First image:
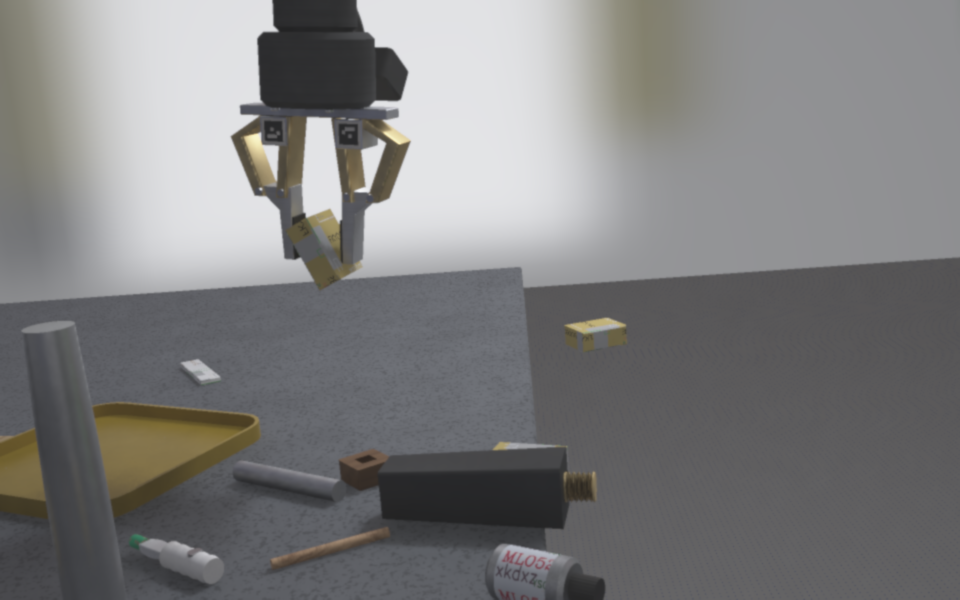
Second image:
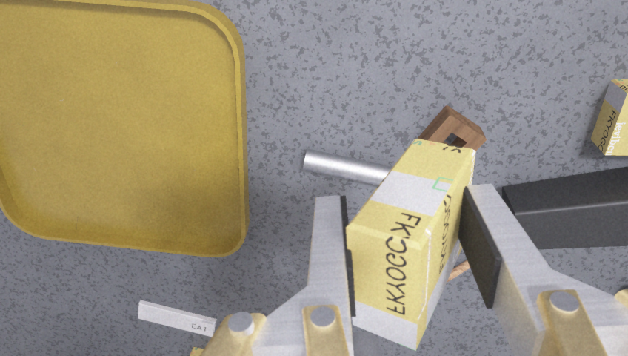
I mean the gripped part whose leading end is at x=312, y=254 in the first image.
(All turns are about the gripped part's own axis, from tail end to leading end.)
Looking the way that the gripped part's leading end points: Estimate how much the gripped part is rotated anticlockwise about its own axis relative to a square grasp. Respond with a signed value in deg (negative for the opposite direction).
-31
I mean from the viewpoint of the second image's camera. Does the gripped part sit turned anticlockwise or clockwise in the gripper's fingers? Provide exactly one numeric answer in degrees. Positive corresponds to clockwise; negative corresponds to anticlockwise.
31
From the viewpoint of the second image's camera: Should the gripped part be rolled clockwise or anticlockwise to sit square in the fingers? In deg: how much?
anticlockwise, 31°
